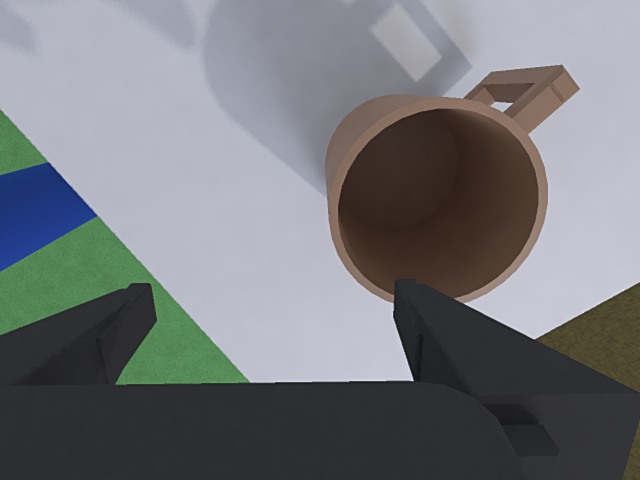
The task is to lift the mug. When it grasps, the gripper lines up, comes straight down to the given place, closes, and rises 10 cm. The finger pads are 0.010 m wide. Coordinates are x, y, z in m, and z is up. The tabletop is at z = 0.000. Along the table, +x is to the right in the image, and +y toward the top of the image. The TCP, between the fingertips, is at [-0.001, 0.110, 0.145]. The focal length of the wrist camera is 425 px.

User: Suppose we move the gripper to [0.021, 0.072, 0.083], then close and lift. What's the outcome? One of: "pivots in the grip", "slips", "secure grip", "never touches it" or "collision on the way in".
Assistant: never touches it

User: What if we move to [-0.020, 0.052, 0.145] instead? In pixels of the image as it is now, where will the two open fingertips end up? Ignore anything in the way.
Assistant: [120, 454] and [327, 451]

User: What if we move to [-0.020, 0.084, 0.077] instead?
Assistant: [172, 283] and [324, 281]

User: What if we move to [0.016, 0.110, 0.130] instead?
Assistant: [221, 281] and [436, 278]
